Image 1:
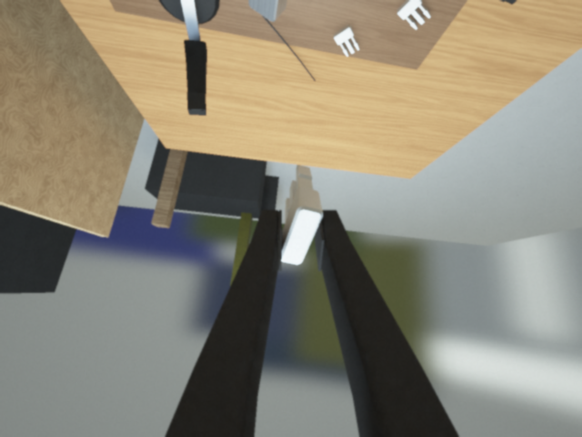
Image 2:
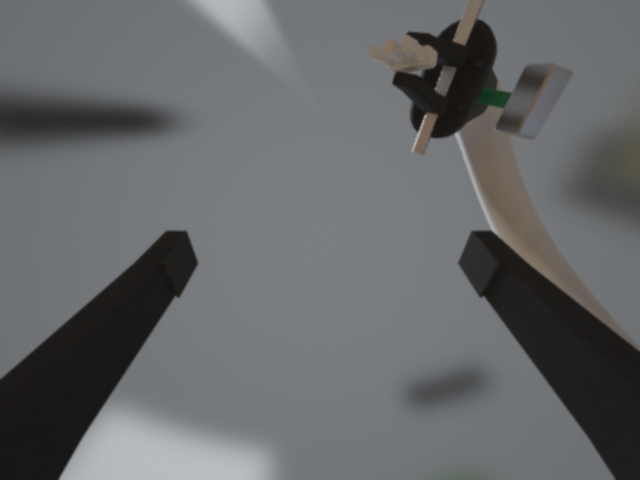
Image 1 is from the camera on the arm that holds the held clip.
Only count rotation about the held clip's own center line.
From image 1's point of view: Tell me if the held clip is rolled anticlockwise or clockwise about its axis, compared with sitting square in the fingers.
Clockwise
